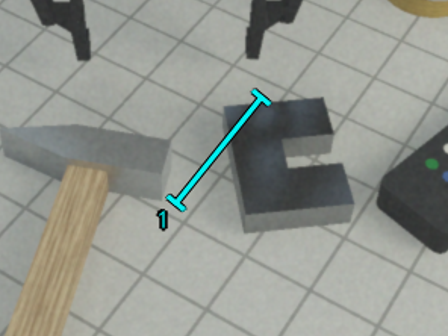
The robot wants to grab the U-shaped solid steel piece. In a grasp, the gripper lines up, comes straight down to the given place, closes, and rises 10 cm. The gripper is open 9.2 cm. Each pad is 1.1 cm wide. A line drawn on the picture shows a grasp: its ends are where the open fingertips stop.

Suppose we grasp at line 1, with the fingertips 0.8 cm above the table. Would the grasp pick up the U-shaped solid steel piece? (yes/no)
no
